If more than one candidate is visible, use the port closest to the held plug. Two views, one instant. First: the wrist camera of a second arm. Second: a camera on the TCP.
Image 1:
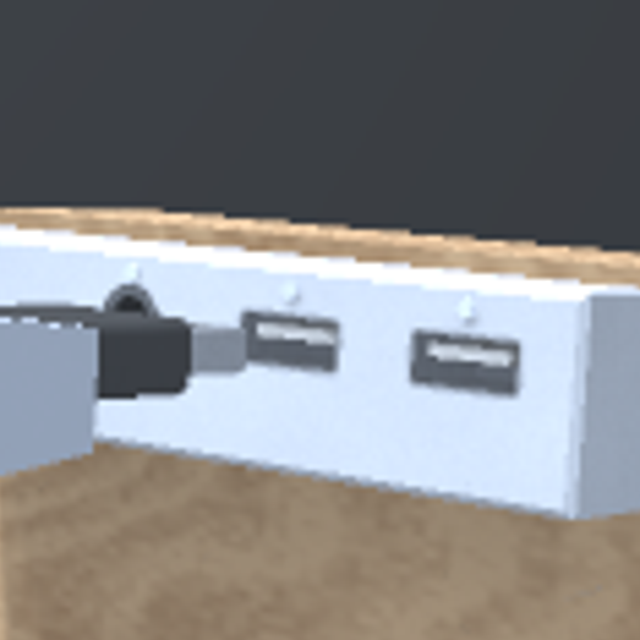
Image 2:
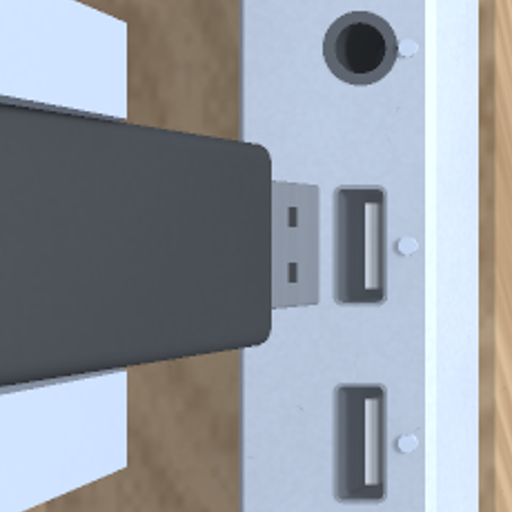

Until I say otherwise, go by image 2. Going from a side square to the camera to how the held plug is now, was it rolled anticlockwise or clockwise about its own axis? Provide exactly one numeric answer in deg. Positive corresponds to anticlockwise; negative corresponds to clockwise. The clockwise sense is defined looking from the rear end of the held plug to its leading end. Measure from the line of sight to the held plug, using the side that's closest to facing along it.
0
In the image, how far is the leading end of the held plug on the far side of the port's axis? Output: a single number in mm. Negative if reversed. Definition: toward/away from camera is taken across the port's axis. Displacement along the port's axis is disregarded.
0
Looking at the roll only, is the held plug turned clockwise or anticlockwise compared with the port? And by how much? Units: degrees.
0°
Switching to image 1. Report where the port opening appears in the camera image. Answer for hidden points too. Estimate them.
(288, 341)
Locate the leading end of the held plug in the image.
(200, 344)
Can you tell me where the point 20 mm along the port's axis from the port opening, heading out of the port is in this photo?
(165, 346)
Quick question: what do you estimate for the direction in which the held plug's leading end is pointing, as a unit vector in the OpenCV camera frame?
[0.64, -0.04, 0.77]
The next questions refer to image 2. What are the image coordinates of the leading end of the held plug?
(298, 244)
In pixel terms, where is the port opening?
(360, 245)
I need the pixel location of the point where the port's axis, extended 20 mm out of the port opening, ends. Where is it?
(269, 245)
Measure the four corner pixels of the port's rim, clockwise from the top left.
(337, 189), (383, 189), (383, 302), (337, 302)
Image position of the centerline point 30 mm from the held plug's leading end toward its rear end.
(105, 244)
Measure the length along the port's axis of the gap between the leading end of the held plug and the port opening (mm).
14 mm
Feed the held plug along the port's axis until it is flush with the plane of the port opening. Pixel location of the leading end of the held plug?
(360, 244)
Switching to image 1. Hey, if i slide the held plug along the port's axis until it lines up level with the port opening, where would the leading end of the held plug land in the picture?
(287, 341)
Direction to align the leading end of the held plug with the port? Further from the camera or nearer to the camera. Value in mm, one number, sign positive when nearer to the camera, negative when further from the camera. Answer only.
0
